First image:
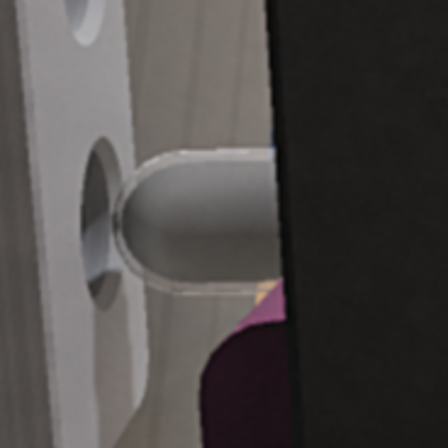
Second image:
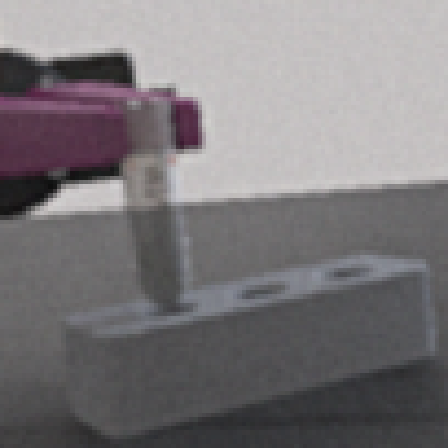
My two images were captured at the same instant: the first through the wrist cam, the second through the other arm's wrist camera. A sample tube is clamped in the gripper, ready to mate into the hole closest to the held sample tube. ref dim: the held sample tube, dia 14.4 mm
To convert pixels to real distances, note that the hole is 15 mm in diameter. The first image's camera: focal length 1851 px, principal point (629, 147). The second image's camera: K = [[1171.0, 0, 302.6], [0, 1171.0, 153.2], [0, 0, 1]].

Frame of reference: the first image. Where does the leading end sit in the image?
(115, 223)
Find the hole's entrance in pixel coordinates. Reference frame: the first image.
(104, 224)
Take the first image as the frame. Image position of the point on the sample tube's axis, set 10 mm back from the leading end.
(215, 221)
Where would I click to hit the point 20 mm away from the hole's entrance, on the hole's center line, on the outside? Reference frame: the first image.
(304, 221)
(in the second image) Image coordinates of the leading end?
(165, 306)
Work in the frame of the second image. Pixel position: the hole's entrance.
(166, 310)
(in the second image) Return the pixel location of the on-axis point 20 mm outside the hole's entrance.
(156, 235)
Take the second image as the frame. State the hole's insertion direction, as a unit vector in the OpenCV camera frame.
[0.11, 0.99, 0.07]
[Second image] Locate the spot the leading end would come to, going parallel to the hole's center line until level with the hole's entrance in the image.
(166, 310)
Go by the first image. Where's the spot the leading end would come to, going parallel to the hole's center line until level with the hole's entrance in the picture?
(104, 224)
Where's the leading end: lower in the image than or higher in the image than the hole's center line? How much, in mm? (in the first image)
0.0 mm
